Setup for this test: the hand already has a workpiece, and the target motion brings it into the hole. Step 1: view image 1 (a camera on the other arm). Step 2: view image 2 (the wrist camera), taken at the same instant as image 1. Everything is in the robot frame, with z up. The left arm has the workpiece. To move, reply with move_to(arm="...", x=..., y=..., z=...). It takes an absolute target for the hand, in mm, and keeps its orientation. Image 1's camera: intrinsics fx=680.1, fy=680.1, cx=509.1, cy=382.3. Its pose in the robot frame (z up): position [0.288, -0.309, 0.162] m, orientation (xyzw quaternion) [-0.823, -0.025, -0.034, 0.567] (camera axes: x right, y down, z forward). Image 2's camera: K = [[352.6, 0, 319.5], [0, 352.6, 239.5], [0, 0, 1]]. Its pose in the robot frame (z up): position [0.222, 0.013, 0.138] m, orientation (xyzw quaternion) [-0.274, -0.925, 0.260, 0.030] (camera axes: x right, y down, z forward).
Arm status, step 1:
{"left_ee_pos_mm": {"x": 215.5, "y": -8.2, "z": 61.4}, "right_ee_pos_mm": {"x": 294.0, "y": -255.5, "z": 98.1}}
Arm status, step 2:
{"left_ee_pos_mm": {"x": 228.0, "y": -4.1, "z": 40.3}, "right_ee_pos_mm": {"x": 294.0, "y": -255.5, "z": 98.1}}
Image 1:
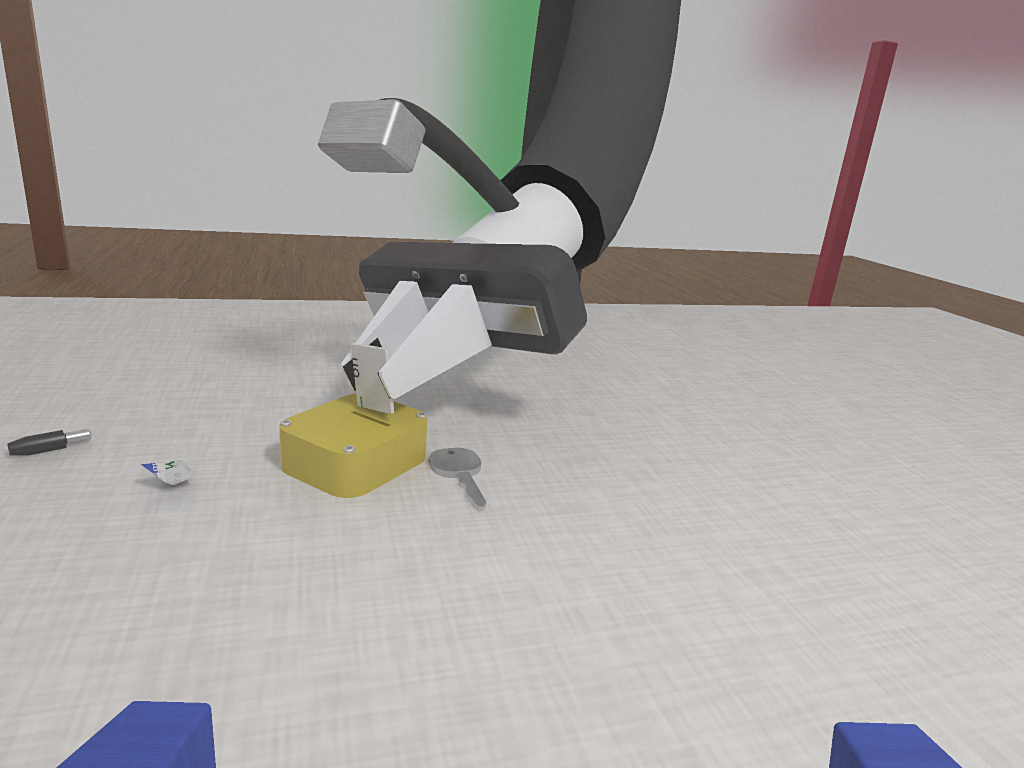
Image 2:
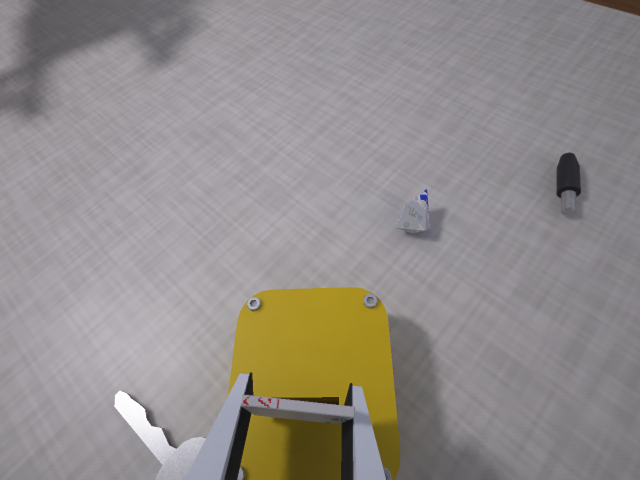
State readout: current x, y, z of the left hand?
{"x": 228.0, "y": -4.1, "z": 40.3}

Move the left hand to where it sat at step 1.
move_to(arm="left", x=215.5, y=-8.2, z=61.4)
